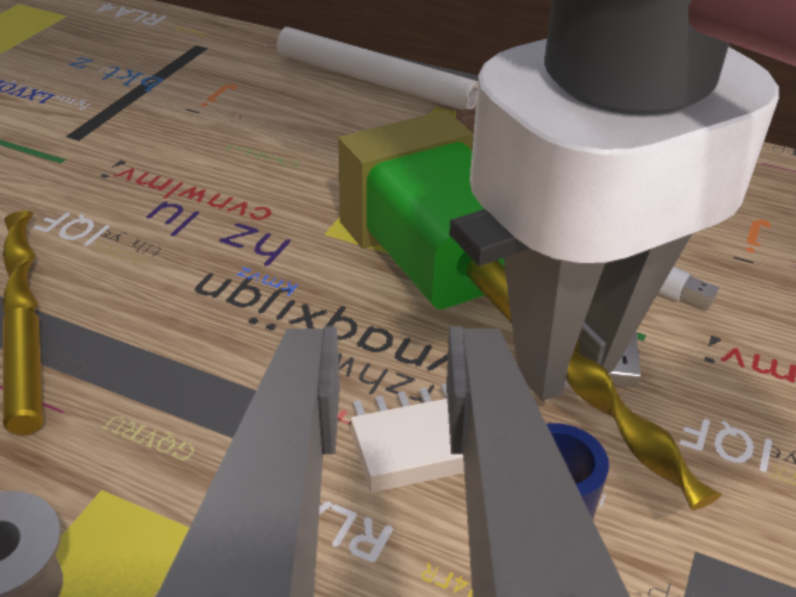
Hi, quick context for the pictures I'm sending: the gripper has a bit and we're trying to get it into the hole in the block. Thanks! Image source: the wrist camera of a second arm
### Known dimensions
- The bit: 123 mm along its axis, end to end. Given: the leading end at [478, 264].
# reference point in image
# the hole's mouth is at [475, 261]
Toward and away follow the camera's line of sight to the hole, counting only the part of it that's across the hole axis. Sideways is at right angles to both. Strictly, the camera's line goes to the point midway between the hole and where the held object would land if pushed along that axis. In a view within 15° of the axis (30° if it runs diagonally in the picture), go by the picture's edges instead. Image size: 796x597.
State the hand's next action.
It's lined up and straight, so slide it straight in.
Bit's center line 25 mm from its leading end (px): [515, 303]
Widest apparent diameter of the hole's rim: 39 px
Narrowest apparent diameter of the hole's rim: 25 px
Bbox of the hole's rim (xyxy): [458, 245, 491, 277]
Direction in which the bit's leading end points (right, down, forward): [-0.47, -0.63, 0.62]
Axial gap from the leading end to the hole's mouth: 2 mm
